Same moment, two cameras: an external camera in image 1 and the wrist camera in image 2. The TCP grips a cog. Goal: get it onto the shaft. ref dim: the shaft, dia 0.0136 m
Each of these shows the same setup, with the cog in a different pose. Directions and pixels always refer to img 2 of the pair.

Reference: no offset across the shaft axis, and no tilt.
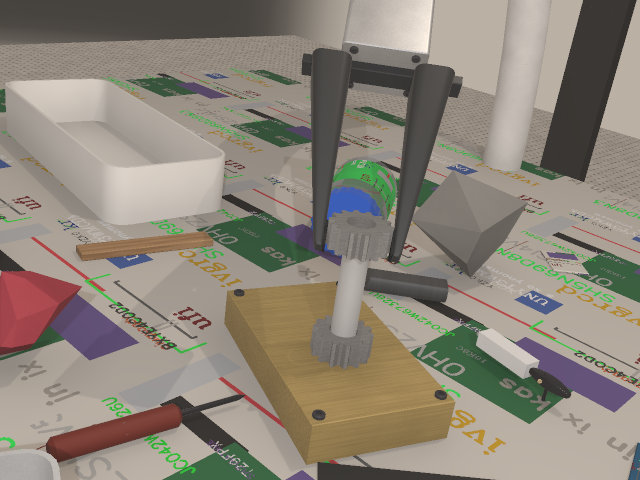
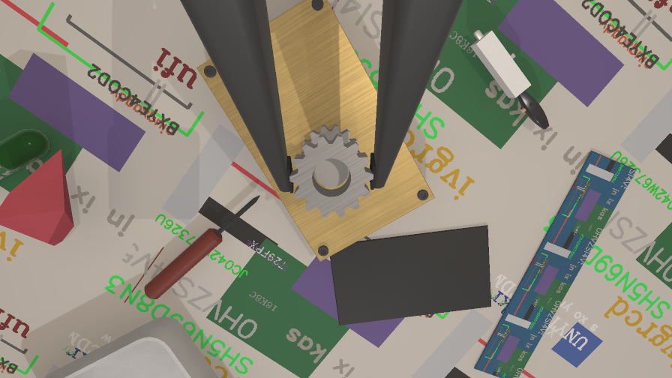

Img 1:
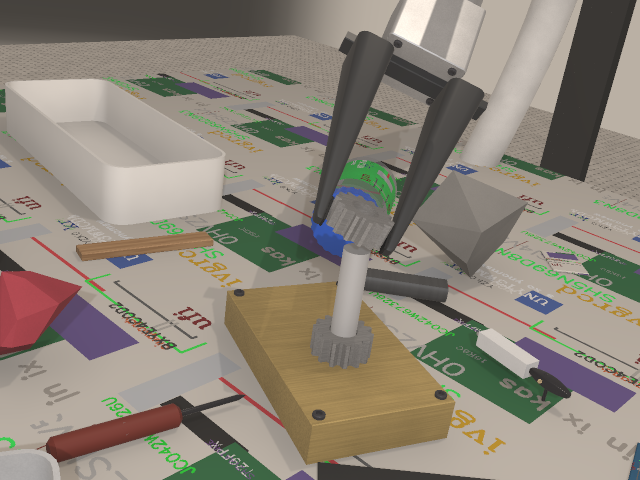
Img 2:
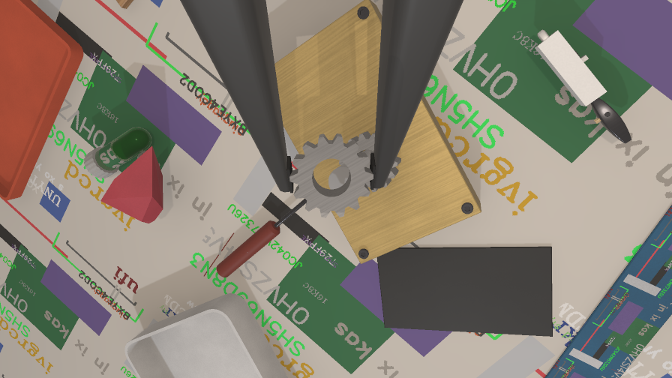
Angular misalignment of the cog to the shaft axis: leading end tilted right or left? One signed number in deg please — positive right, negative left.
-18

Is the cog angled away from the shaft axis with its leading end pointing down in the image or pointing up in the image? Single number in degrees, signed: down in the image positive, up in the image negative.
2

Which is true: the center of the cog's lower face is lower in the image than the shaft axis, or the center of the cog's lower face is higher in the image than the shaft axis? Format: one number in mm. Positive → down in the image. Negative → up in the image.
-5.8

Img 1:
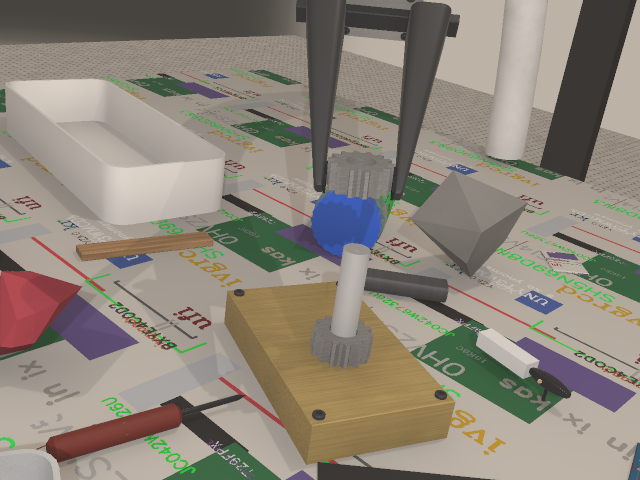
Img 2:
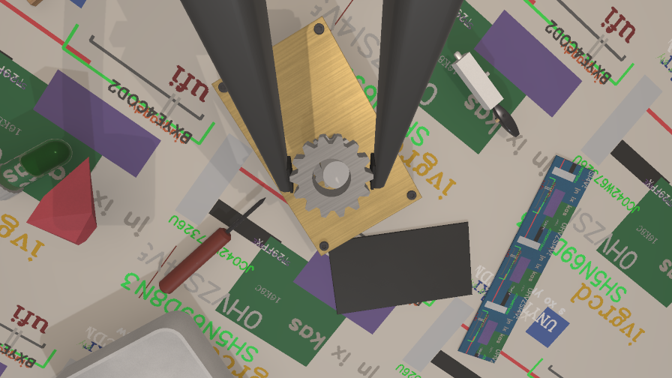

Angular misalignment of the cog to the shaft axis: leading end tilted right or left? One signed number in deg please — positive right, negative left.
3

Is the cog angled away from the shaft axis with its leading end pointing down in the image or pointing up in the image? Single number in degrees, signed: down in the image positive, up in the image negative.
-1

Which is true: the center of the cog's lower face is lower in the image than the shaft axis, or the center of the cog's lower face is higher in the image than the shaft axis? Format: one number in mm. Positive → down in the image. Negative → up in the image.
-6.5

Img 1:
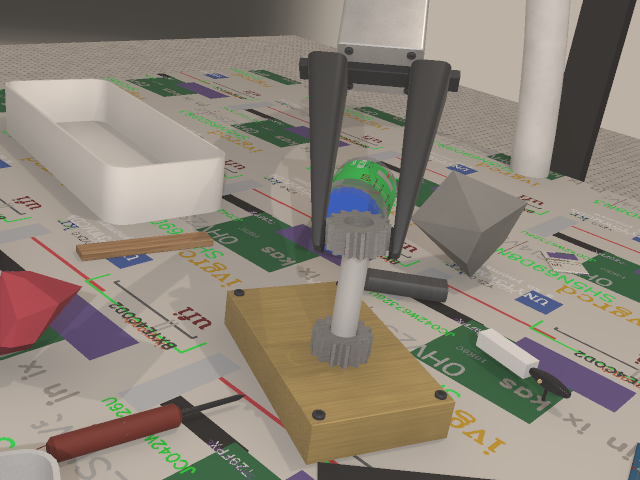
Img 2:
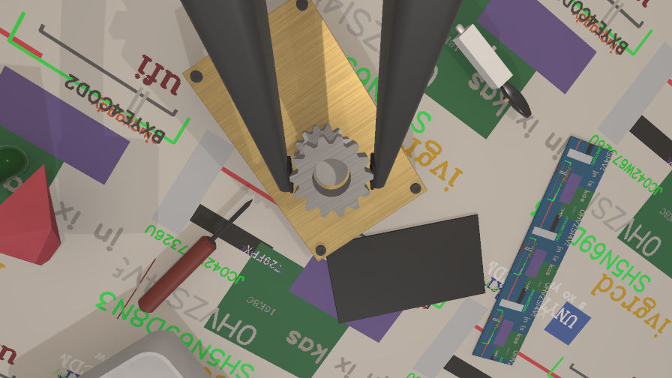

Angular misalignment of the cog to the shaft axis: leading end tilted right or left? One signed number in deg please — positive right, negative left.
4

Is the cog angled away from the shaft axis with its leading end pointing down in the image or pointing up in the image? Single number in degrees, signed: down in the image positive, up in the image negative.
0

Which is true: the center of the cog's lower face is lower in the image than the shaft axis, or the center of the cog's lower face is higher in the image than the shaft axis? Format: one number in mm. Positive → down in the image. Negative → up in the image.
0.5

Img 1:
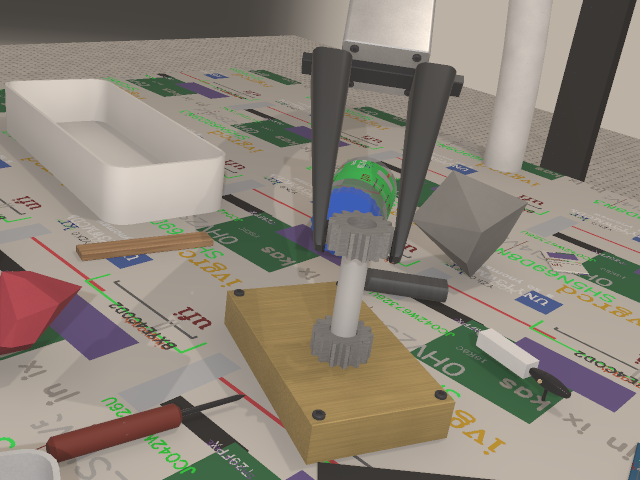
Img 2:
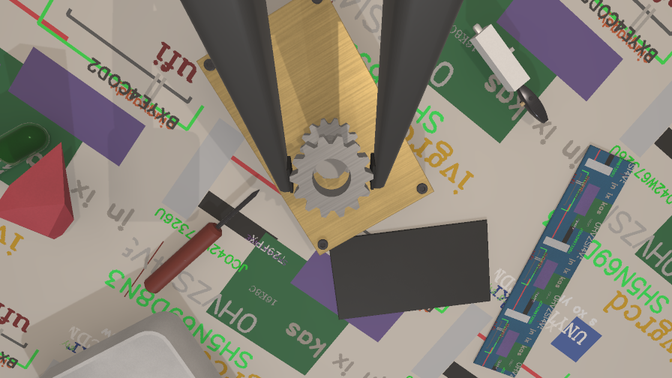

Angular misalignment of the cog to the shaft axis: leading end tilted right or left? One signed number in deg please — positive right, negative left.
0

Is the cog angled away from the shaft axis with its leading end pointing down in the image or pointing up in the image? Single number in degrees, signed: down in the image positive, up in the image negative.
0

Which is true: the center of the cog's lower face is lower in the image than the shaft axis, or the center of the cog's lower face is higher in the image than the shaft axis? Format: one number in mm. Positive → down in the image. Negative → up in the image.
3.5
